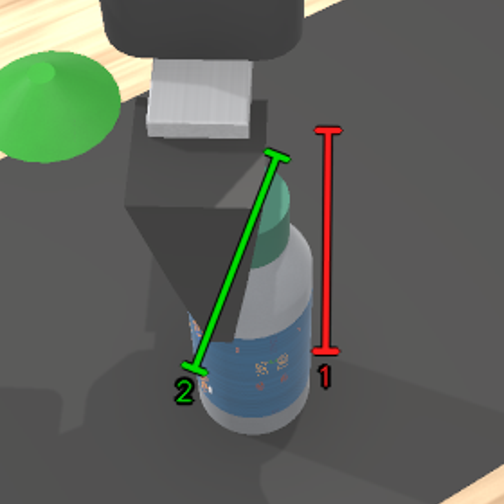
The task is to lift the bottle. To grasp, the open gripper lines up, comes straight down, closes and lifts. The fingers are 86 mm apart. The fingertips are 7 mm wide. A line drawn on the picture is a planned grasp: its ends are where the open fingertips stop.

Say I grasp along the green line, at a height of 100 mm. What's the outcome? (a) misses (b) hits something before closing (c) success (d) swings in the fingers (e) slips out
c
